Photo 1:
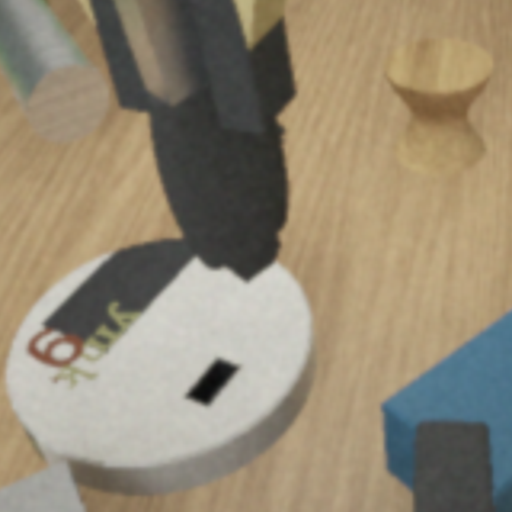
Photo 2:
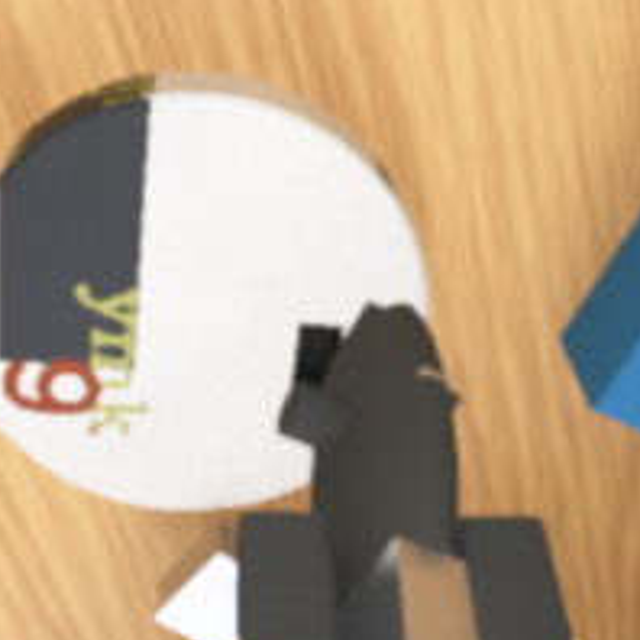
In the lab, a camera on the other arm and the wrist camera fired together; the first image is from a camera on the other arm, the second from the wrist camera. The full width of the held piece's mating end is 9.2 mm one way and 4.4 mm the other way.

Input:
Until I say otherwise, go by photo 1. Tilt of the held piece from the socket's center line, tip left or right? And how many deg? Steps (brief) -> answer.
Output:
Tip at (256, 269)
30 mm back along its center line: (211, 122)
If it were straight, that would be at (229, 113)
The difference has a component of 18.9 px left
At about 6.97 px/mm, that's 18.9 / 6.97 = 2.7 mm
Its back end leans asin(2.7 / 30) = 5° that way, so its tip points right
=> Right, 5 degrees
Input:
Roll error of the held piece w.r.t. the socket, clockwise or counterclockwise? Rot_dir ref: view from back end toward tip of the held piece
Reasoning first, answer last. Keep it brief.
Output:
Across its tip, its midline runs from (242, 279) to (270, 259)
Matched to the socket, that would run from (246, 281) to (265, 257)
So it's rolled about 20° clockwise
=> Clockwise
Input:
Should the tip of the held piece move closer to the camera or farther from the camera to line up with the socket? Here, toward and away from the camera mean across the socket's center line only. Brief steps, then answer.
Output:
Photo 1: tip at (256, 269), socket at (212, 381)
Photo 2: tip at (366, 325), socket at (316, 360)
Let g be the gap along the axis, d the offset away from photo 1's camera, and s the offset to the right in photo 1
s ≈ 10.9 mm
In photo 1 it looks 15.7 mm out along the axis: 0.69 g + 0.72 d - 0.03 s = 15.7
In photo 2 it looks -2.9 mm out along the axis: 0.53 g - 0.75 d - 0.41 s = -2.9
Solving: g = 14.6 mm, d = 8.2 mm
=> Closer
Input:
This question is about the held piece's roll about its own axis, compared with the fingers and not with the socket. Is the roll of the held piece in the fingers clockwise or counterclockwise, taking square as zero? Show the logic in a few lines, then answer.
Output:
Across its tip, its midline runs from (242, 279) to (270, 259)
Square in the fingers, that would run from (247, 282) to (264, 257)
So it's rolled about 23° clockwise
=> Clockwise
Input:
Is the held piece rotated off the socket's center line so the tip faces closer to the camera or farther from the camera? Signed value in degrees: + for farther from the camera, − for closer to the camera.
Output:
2
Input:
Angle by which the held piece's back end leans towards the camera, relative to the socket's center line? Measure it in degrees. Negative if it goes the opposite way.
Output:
2
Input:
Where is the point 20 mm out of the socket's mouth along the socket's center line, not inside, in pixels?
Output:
(190, 293)
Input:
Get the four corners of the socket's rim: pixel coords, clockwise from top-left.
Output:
(217, 358), (239, 366), (208, 405), (185, 396)
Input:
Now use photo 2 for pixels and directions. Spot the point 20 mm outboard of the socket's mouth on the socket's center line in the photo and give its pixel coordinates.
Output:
(329, 460)
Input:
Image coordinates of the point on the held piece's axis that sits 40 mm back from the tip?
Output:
(391, 617)
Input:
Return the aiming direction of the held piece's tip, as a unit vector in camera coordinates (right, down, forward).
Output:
[0.03, -0.63, 0.78]
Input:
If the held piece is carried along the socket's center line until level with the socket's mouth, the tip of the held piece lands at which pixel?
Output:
(352, 261)
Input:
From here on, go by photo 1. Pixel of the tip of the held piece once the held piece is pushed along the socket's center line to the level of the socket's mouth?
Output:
(267, 333)
